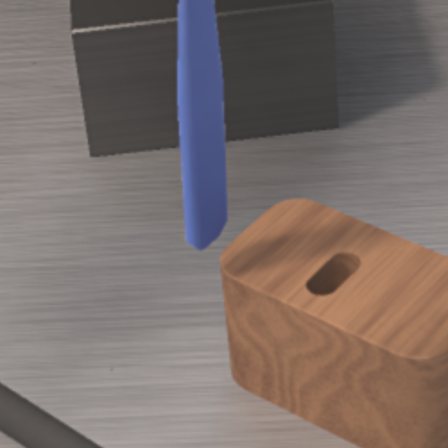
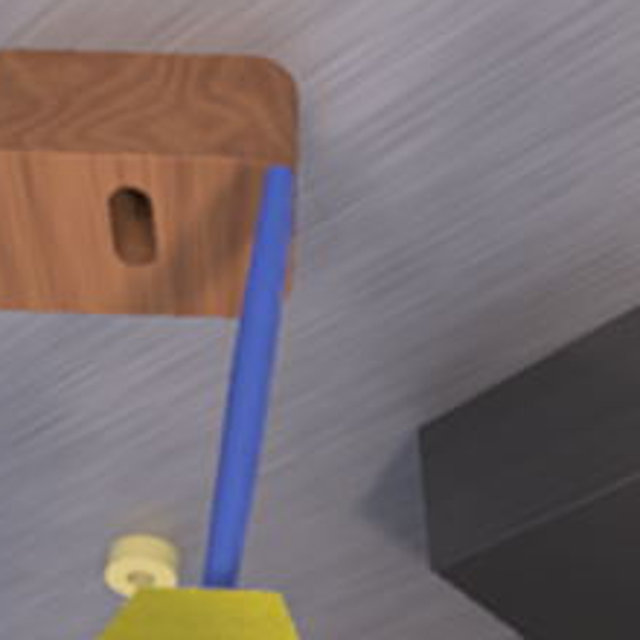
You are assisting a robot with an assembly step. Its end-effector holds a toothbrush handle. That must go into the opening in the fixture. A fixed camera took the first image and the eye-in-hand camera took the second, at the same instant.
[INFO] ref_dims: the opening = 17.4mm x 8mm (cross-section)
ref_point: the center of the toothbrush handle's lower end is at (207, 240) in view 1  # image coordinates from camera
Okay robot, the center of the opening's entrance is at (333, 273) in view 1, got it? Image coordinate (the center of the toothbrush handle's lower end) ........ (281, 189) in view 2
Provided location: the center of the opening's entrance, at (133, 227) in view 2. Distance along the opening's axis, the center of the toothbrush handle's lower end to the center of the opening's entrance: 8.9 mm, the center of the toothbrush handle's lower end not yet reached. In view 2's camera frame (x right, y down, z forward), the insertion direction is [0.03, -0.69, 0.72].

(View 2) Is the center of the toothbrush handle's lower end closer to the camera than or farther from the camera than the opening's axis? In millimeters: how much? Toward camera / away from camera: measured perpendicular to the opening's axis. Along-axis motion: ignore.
closer, 19 mm

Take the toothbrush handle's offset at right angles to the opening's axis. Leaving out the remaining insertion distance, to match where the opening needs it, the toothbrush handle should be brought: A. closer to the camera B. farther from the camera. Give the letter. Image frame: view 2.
B

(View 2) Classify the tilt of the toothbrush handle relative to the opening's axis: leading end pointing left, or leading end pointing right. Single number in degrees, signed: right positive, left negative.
3

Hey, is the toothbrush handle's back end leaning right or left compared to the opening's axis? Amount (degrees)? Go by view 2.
left, 3°

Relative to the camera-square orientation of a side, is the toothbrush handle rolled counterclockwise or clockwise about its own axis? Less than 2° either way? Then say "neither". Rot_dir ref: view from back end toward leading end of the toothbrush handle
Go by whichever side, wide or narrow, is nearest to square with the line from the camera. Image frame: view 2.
counterclockwise

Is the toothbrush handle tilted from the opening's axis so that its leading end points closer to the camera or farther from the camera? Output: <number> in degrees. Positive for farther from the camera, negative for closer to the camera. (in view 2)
-1
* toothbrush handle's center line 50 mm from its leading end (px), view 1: (199, 77)
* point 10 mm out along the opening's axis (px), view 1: (331, 242)
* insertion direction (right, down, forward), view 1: [0.09, 0.81, 0.59]
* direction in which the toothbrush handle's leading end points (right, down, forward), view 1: [0.05, 0.79, 0.61]
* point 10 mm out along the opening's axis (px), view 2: (124, 261)
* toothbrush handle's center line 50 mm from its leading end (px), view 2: (246, 411)
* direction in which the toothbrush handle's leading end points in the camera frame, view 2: [0.08, -0.69, 0.71]
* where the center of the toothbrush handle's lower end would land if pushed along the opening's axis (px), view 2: (283, 159)
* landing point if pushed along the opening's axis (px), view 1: (210, 267)

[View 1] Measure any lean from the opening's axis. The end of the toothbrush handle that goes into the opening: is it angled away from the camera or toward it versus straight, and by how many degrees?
Away from the camera, 2°
